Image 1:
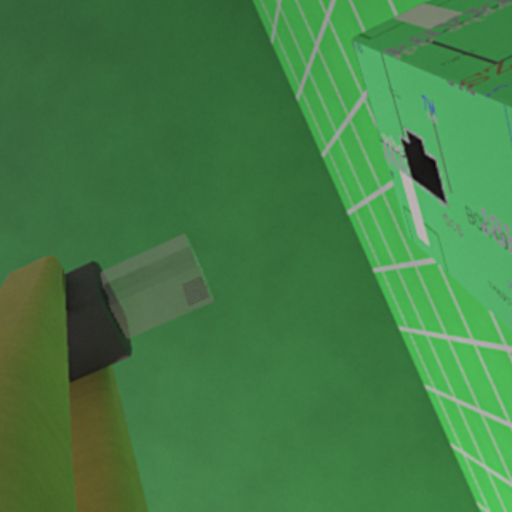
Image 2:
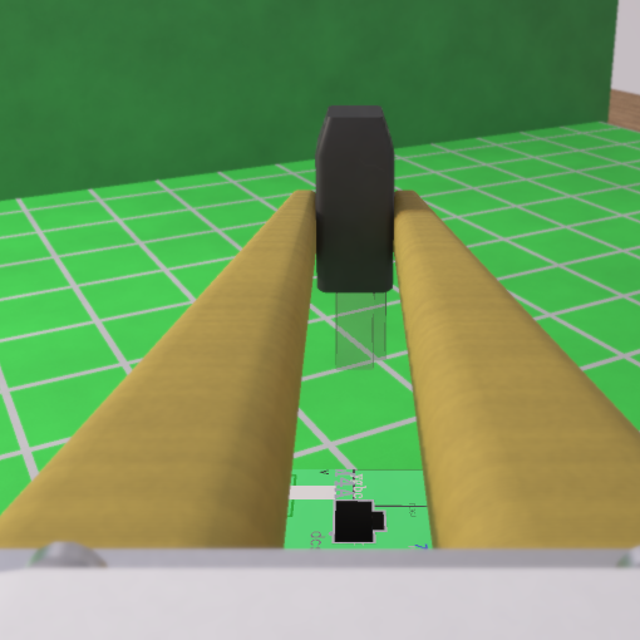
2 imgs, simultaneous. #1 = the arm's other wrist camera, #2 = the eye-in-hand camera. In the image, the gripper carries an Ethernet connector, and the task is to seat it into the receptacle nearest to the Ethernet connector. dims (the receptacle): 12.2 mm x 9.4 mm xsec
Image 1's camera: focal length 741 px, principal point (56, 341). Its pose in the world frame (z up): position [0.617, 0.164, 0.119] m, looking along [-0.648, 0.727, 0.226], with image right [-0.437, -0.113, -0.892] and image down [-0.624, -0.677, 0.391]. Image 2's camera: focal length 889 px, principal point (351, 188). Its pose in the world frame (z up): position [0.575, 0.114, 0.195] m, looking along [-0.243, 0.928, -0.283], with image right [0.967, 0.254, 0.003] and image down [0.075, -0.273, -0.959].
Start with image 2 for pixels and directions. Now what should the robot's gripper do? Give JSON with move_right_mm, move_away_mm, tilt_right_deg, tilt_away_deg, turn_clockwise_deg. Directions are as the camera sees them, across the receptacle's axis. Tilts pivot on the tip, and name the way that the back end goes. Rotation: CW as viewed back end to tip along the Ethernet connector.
{"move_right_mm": 0.0, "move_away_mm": 0.0, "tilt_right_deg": 0, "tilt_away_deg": 0, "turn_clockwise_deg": 0}
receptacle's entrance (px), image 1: (423, 169)
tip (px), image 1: (200, 268)
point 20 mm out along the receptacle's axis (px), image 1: (292, 227)
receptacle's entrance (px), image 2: (353, 520)
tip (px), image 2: (354, 355)
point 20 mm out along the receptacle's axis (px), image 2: (354, 428)
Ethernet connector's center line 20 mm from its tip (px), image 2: (354, 251)
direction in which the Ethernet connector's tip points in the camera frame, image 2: [0.00, 0.96, 0.28]
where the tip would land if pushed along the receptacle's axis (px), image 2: (353, 520)
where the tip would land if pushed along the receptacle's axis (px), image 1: (423, 169)
